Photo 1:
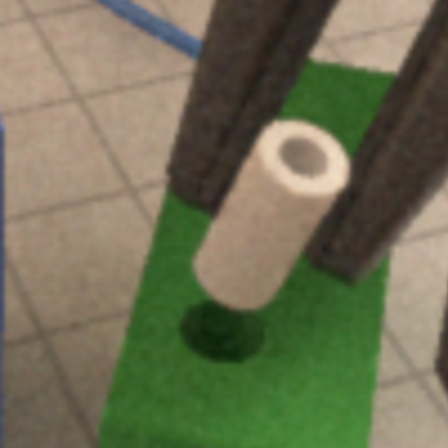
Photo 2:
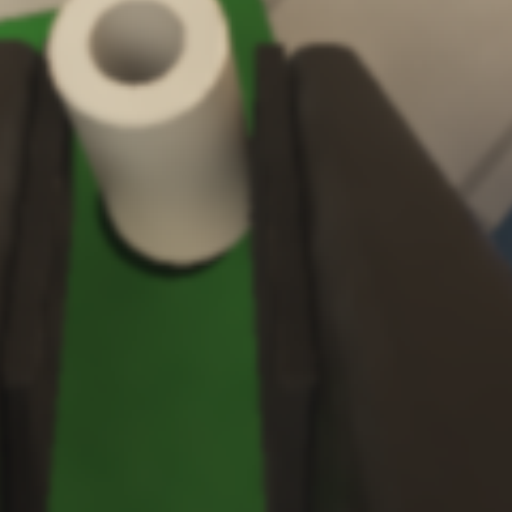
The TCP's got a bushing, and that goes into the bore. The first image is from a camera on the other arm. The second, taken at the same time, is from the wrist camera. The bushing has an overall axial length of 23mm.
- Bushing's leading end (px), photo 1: (236, 272)
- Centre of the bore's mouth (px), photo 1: (222, 330)
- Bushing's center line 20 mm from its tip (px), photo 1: (293, 174)
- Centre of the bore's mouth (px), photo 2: (168, 208)
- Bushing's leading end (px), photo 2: (184, 189)
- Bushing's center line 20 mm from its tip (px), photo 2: (144, 65)
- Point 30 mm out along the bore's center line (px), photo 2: (227, 39)
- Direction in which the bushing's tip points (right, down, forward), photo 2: [0.12, 0.47, 0.87]
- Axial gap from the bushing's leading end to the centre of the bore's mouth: 9.0 mm
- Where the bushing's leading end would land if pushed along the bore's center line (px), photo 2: (168, 232)
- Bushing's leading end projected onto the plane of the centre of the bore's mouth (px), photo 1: (228, 320)
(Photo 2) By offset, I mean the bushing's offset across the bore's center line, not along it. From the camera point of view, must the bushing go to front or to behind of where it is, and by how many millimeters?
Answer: To behind, 1.8 mm
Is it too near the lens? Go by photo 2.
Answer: Yes
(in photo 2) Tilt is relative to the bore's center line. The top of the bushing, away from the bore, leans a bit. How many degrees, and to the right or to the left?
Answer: 13.8° to the left
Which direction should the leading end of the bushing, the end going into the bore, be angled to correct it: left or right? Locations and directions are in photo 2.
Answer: left
